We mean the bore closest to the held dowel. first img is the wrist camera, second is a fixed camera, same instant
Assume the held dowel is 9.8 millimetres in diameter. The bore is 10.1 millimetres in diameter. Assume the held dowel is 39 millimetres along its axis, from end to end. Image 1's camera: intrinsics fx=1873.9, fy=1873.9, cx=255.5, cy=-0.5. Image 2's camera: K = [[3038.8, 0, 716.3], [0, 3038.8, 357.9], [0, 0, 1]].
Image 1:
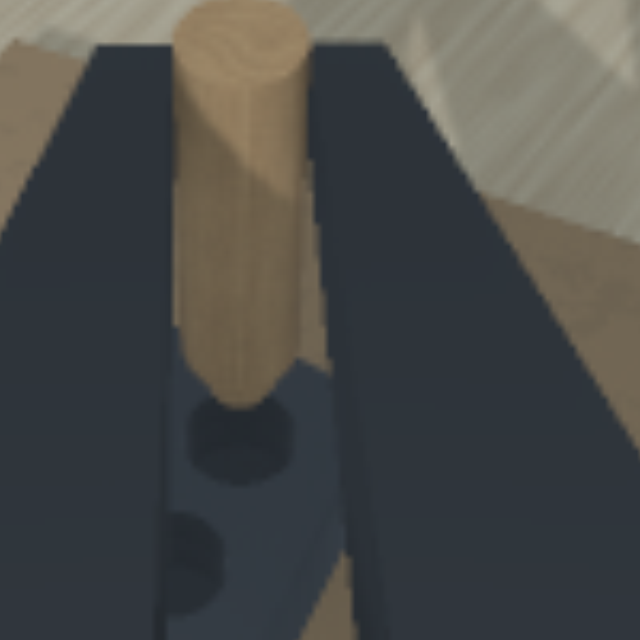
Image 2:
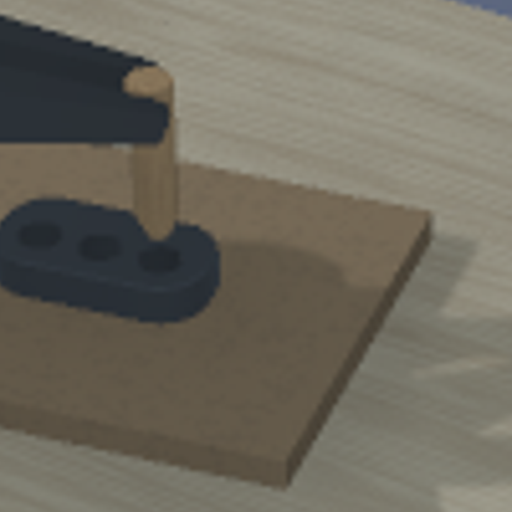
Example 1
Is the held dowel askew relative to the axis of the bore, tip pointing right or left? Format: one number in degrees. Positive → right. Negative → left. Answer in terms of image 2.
0.2
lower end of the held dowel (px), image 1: (240, 385)
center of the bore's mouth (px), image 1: (240, 436)
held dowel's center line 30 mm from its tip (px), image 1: (240, 132)
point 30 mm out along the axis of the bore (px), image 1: (240, 197)
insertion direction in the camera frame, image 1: [-0.01, 0.76, 0.65]
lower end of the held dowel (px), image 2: (158, 233)
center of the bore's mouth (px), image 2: (159, 260)
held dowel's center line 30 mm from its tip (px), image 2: (151, 117)
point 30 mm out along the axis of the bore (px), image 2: (153, 145)
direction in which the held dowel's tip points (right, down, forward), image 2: [-0.06, 0.79, 0.61]
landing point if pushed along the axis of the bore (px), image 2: (159, 260)
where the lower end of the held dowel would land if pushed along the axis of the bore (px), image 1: (240, 436)
